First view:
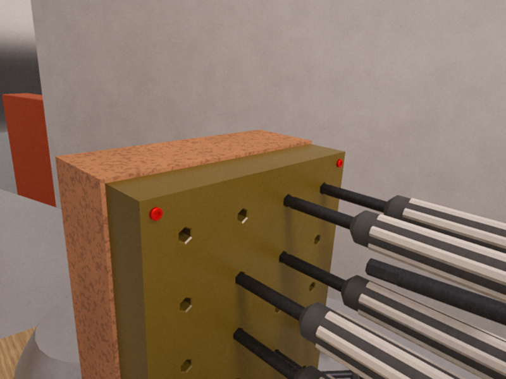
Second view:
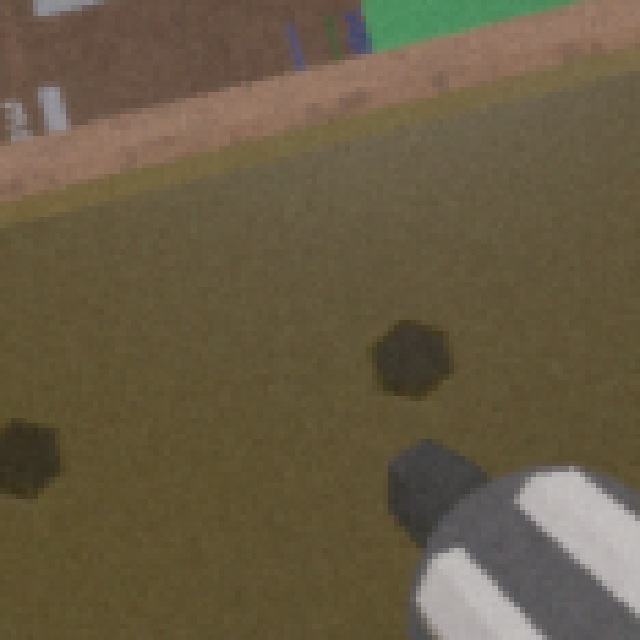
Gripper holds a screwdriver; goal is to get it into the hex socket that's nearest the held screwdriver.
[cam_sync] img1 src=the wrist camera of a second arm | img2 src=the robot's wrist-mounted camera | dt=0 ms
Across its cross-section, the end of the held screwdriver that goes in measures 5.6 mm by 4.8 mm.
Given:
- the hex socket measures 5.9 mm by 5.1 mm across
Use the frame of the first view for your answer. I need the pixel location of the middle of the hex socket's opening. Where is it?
[242, 215]
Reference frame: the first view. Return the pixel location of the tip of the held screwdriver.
[368, 266]
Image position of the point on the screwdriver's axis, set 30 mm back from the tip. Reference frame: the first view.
[474, 303]
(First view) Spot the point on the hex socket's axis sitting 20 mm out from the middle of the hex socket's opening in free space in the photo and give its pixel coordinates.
[279, 231]
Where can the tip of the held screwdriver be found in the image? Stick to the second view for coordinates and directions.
[427, 483]
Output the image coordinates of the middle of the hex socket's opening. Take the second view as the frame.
[412, 365]
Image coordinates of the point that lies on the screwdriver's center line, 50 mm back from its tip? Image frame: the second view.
[567, 628]
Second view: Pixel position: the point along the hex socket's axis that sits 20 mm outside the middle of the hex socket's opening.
[417, 406]
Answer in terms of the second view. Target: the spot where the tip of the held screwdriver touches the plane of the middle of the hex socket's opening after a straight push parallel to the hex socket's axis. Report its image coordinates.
[412, 350]
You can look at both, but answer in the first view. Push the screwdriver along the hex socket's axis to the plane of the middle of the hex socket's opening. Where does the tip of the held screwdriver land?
[243, 213]
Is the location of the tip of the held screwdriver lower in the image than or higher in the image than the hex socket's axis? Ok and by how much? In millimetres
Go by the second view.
higher, 1 mm
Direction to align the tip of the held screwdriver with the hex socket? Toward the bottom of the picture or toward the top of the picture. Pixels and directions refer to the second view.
down
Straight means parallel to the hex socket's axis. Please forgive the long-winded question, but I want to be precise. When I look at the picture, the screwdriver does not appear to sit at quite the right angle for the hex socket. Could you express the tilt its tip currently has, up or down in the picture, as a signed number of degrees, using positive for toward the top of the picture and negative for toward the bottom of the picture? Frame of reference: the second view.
-1.9°
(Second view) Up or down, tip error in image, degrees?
Down 1.9°
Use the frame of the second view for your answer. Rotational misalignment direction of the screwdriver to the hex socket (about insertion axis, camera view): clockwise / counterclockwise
clockwise
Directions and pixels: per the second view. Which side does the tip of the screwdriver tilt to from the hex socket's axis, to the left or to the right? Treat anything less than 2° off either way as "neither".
left
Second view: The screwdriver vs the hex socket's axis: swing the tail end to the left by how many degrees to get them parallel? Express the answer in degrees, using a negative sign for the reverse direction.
6.5
